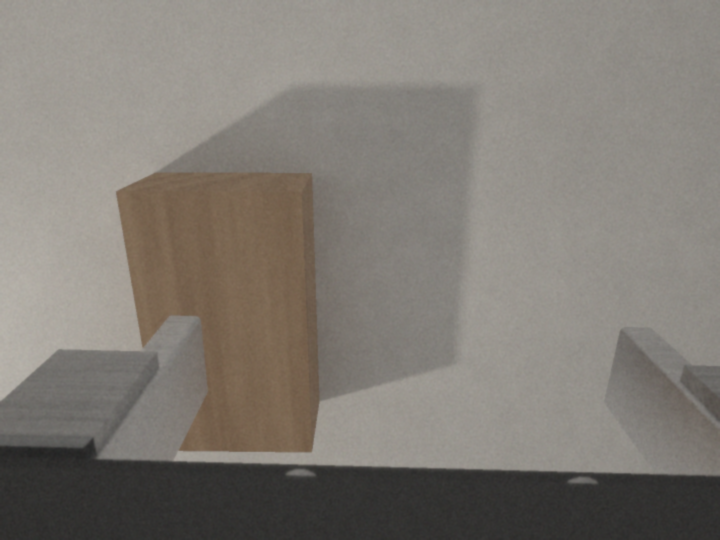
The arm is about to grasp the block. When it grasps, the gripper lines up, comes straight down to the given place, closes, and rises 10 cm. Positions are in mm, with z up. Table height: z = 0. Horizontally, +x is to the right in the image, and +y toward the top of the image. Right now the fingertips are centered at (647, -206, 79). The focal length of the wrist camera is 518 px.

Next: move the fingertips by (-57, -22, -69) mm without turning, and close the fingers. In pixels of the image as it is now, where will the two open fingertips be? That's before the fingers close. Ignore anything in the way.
(111, 308) and (356, 314)

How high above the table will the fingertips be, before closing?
10 mm

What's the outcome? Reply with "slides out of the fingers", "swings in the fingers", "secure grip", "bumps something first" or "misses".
secure grip
